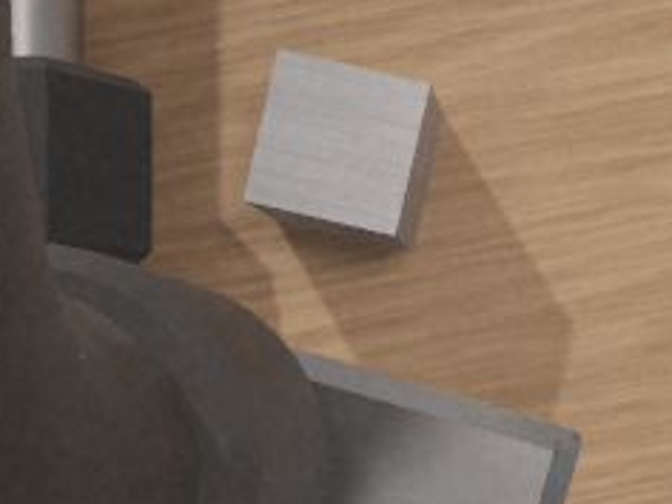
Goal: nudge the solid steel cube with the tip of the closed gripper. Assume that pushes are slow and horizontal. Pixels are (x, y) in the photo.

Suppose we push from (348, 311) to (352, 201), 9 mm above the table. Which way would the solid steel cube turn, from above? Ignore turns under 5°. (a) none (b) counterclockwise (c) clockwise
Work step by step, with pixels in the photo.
In the photo, it goes mostly up.
The center of mass is at (348, 155). Projected to the push's height, it's at (354, 161).
The push's line passes through the center of mass.
Pushing up, through the center of mass, slides it with almost no turn.
Answer: a
